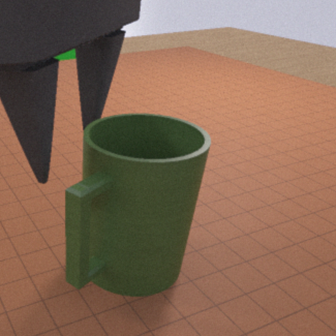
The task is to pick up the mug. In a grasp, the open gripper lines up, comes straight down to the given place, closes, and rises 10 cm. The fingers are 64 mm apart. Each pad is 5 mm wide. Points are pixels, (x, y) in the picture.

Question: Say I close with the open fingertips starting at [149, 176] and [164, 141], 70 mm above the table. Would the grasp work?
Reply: Yes
